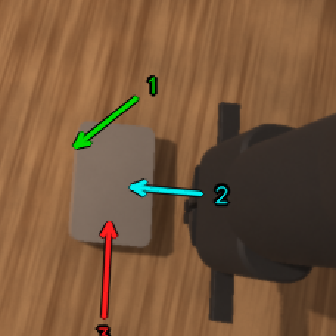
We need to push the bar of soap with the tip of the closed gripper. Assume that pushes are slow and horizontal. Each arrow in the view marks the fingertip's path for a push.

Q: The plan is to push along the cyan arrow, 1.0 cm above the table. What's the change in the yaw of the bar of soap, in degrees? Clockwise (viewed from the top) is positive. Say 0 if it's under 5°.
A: 0
